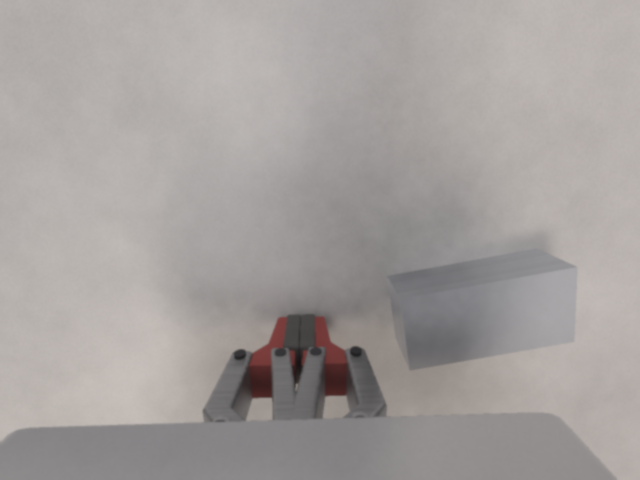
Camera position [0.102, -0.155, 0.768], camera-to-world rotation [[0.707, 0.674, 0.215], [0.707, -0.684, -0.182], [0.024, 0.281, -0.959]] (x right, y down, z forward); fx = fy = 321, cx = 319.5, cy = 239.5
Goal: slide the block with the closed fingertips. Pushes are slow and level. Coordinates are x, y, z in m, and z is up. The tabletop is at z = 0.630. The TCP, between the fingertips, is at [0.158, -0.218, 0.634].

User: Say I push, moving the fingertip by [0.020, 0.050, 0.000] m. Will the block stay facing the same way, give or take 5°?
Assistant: No.
